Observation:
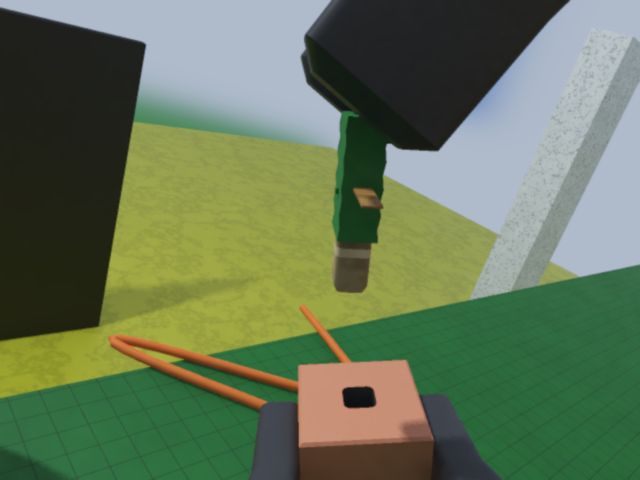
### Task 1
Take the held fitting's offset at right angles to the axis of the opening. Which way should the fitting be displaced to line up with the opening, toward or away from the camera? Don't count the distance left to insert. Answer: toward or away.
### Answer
away

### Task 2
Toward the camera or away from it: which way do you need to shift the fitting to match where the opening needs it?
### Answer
Away

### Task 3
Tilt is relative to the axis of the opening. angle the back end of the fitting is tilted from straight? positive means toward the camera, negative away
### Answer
-4.6°

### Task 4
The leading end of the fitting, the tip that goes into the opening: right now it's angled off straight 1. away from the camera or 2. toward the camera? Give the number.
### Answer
2

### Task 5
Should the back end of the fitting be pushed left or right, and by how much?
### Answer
Left, 5.0°

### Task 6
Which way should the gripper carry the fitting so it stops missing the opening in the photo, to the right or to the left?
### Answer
It should carry it to the right.

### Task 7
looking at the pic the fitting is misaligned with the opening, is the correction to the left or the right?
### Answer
to the right
